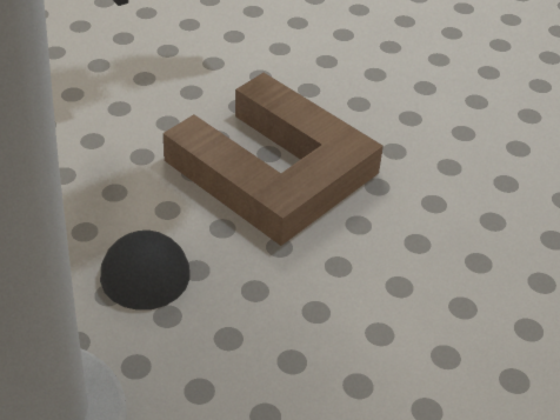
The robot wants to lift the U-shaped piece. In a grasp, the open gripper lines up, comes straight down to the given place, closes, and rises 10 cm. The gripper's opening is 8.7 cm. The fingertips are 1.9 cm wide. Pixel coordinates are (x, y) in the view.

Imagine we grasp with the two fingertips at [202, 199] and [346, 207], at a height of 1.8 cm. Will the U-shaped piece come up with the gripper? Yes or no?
No
